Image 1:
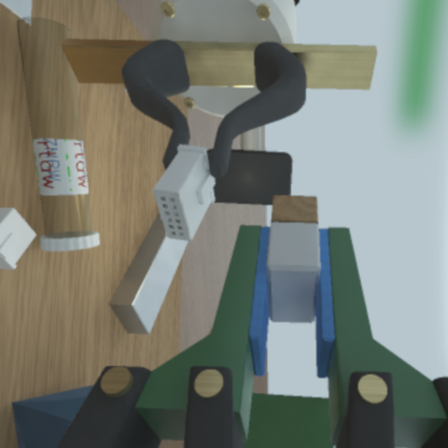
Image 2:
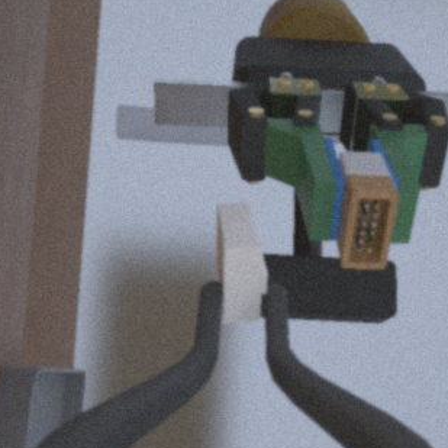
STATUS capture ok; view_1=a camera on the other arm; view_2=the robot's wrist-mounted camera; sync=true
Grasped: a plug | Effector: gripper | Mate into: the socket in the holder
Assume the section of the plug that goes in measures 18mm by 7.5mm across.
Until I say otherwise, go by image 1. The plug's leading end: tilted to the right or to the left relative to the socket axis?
Left

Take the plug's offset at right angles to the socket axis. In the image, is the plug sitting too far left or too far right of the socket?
Left

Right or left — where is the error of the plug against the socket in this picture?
Left

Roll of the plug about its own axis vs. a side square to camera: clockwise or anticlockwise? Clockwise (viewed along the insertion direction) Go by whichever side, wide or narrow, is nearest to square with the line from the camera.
Clockwise

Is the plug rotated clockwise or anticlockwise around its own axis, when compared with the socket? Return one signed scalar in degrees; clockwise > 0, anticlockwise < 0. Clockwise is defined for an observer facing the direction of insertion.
-0.2
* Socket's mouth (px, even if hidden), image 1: [294, 227]
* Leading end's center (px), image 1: [172, 217]
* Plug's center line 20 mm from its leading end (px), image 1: [197, 174]
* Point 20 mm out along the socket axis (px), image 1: [295, 182]
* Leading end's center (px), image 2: [232, 235]
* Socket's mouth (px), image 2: [369, 231]
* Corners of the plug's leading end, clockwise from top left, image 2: [216, 202], [248, 201], [246, 265], [216, 266]
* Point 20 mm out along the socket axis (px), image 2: [385, 280]
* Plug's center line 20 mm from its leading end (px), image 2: [242, 284]
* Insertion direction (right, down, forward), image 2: [-0.03, -0.51, 0.86]
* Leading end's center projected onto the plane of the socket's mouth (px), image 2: [232, 233]
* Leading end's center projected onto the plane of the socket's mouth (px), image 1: [172, 218]

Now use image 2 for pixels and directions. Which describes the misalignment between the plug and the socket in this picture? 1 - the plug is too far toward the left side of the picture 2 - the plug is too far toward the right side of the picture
1

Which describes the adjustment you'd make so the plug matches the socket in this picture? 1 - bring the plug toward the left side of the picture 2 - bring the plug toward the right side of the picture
2

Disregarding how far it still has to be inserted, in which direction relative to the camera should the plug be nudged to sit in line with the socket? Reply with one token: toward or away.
away

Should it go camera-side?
No.
